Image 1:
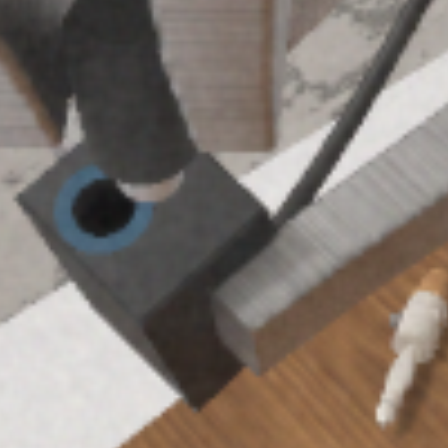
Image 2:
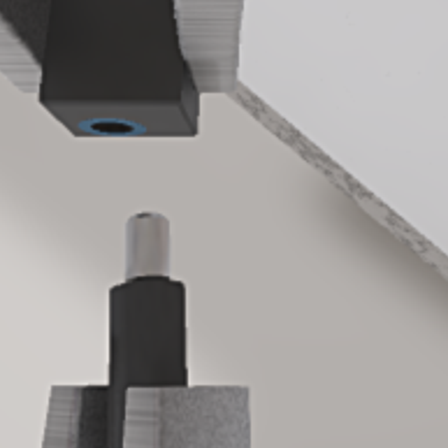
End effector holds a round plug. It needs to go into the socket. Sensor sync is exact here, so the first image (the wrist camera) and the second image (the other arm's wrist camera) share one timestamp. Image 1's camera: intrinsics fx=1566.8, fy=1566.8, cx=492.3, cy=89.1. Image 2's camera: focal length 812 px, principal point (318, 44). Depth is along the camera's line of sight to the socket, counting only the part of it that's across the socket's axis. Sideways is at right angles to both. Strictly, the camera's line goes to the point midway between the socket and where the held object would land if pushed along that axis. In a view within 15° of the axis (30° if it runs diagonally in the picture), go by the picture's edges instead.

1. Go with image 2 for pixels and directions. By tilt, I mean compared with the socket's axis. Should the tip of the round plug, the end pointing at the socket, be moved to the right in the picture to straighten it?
Yes
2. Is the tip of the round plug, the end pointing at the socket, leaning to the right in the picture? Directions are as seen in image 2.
No
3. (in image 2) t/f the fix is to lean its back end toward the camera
false
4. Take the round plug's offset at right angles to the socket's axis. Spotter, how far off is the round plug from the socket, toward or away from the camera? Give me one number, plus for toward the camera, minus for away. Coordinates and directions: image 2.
+7 mm
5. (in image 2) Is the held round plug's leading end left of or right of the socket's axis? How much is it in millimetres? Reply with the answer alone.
9 mm right
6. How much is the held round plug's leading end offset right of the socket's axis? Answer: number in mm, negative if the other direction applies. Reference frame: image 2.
9
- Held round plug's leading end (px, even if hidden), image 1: (150, 174)
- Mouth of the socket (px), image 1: (104, 207)
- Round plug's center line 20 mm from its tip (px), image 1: (140, 112)
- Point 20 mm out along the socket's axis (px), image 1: (72, 152)
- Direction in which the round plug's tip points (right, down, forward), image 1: [-0.13, 0.42, 0.90]
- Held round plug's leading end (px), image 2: (146, 216)
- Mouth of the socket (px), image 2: (112, 127)
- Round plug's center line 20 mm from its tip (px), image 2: (147, 319)
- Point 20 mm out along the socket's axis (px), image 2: (103, 220)
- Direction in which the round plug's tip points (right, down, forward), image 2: [-0.10, -0.89, 0.44]
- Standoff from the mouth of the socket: 20 mm
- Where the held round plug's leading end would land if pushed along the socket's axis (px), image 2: (154, 120)
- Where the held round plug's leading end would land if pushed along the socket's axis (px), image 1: (176, 228)
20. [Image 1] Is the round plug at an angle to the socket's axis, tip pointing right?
No
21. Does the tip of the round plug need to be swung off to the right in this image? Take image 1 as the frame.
Yes.
